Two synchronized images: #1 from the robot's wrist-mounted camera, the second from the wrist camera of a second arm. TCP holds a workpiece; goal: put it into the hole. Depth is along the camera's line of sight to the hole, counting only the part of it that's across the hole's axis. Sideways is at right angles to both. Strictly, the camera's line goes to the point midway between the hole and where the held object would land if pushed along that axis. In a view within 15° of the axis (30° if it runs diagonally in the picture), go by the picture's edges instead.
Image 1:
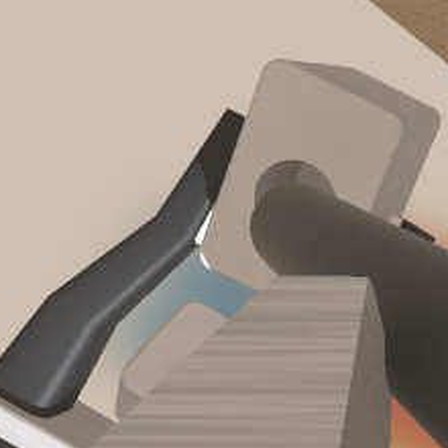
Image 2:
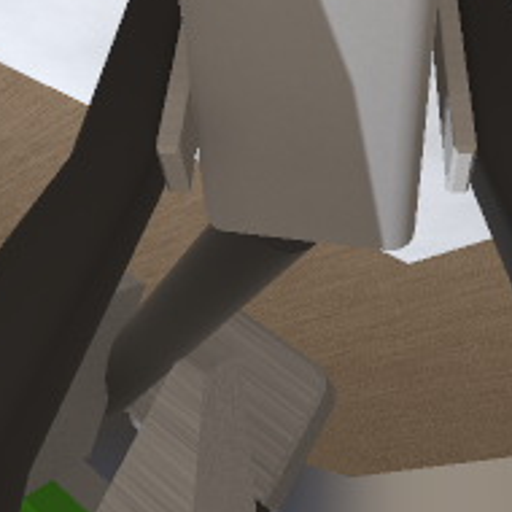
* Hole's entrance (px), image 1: (295, 202)
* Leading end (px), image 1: (297, 229)
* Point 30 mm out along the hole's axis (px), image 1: (236, 226)
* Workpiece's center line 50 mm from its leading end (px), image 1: (387, 294)
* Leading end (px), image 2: (287, 203)
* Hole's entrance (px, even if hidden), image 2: (325, 123)
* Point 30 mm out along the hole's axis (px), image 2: (325, 254)
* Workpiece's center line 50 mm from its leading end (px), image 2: (196, 296)
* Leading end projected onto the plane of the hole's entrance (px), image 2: (284, 114)
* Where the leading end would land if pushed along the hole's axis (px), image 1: (328, 213)
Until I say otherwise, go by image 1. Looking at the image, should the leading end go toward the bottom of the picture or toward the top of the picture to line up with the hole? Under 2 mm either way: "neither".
Up
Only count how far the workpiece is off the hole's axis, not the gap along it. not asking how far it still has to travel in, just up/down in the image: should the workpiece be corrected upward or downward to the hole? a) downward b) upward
b
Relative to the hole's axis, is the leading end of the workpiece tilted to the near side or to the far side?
Far side
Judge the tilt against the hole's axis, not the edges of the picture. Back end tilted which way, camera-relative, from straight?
Toward the camera.
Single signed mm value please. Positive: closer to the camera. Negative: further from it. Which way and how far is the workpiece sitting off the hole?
5
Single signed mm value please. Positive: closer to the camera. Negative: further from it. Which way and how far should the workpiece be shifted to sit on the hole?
-5
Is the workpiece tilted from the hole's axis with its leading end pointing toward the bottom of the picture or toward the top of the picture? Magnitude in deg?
Up, 11.1°
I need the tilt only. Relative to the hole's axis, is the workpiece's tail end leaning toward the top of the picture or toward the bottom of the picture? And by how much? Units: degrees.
Down, 11.1°
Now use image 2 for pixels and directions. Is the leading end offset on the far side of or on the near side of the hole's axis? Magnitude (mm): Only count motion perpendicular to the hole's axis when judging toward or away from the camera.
Far side, 2 mm
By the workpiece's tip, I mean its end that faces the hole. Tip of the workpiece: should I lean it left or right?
Left.
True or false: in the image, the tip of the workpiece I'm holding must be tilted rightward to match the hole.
False
